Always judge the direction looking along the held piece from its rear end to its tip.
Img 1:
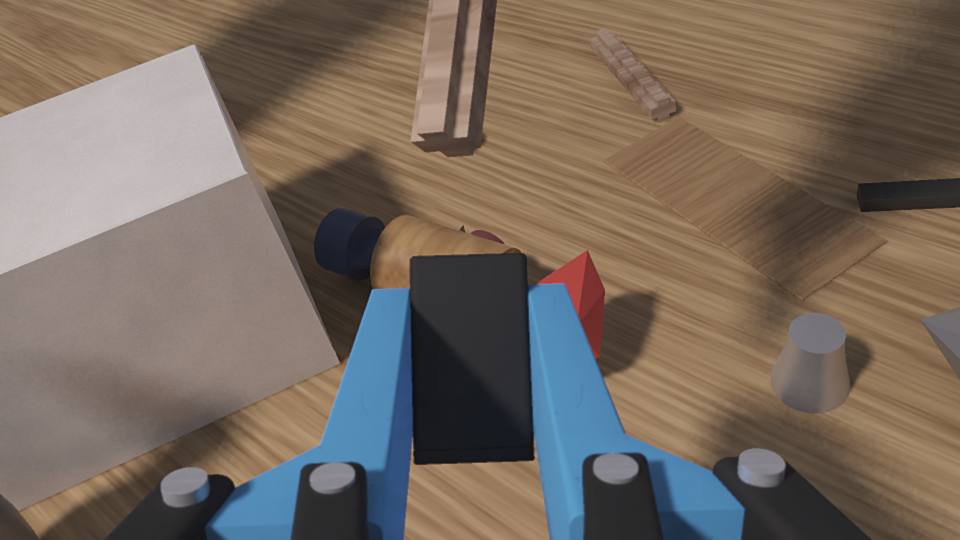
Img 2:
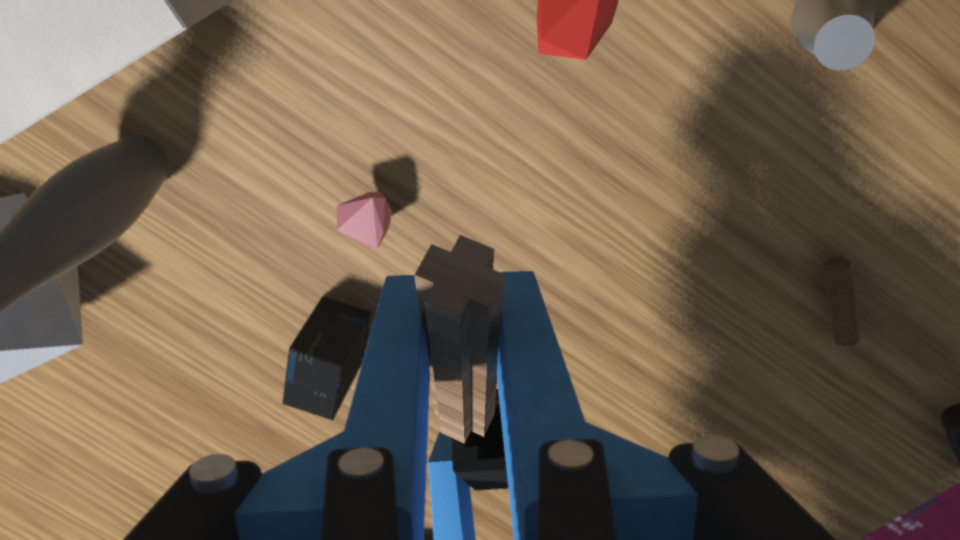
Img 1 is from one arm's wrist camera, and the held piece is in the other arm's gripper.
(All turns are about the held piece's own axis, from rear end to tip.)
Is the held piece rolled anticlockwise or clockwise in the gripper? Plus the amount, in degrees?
Clockwise, 27 degrees
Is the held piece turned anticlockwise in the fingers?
No
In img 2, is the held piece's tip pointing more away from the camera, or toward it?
Away
